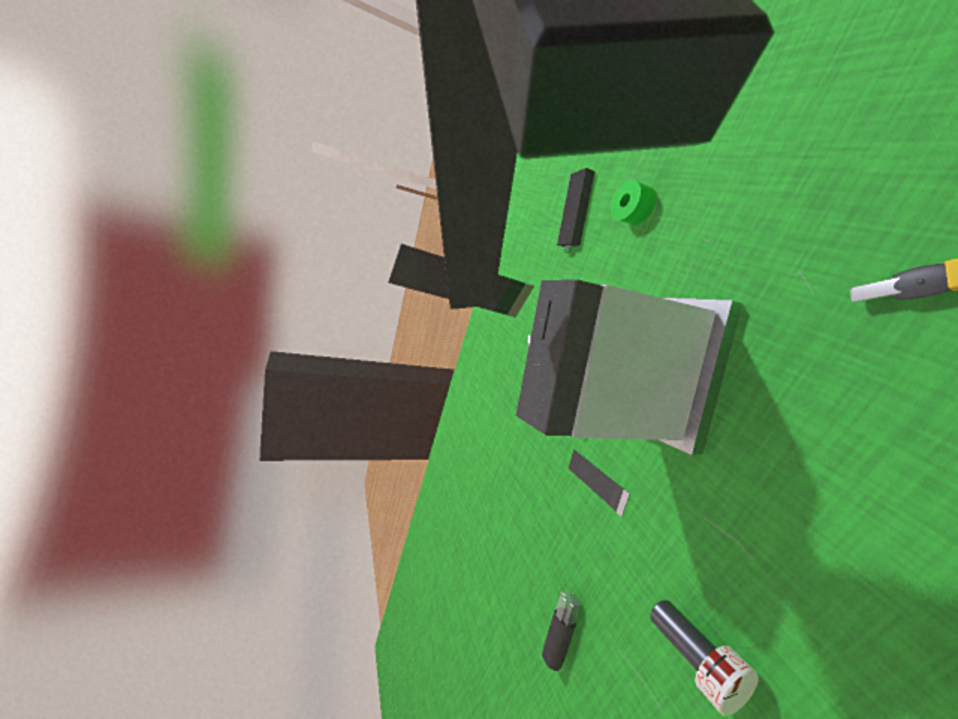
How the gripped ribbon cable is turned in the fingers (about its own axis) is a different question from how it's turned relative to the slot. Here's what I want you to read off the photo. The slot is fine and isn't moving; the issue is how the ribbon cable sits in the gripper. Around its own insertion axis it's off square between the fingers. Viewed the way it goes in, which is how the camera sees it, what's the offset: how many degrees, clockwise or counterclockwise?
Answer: 18 degrees counterclockwise

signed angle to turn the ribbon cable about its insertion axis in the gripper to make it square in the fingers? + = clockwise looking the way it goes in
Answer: +18°

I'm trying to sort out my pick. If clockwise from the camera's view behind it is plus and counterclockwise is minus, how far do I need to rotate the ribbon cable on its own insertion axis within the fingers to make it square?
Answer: 18°

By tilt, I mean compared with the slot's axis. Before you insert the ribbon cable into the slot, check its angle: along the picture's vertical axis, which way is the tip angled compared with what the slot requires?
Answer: Down

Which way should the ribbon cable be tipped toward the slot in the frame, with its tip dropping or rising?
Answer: rising

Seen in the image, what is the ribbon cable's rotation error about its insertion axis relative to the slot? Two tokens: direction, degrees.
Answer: clockwise 33

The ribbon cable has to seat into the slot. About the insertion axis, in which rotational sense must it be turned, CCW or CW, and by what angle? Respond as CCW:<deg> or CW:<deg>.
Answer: CCW:33

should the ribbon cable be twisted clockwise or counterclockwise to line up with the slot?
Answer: counterclockwise

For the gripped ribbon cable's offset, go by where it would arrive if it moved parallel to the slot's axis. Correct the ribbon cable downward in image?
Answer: Yes

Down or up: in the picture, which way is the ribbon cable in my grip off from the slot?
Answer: up

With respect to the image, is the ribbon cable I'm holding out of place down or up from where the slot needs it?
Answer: up
